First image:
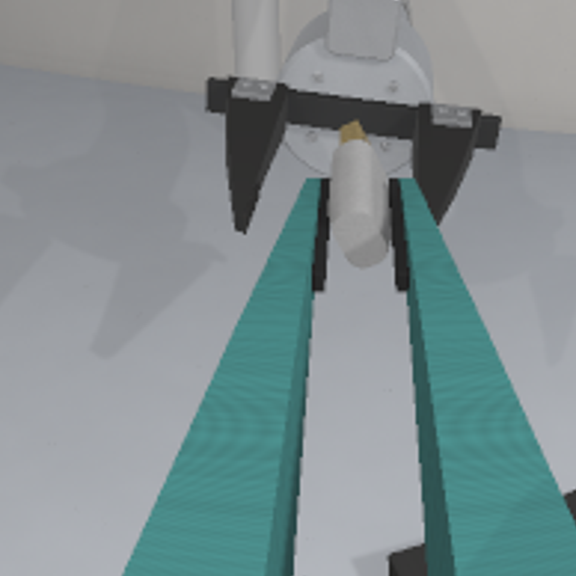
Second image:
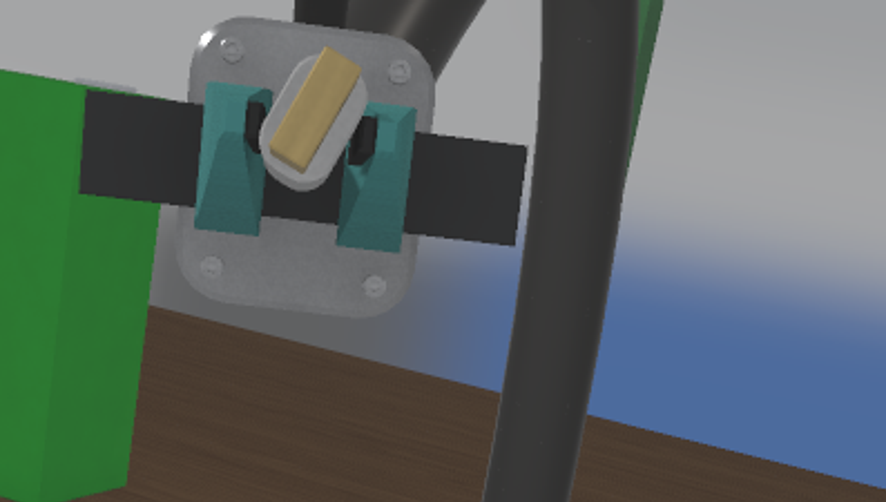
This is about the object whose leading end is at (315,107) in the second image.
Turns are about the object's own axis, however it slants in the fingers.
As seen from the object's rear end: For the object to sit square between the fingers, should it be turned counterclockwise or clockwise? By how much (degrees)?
24.6° clockwise
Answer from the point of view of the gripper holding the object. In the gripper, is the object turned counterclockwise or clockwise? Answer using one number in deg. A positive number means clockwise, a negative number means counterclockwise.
-24.6
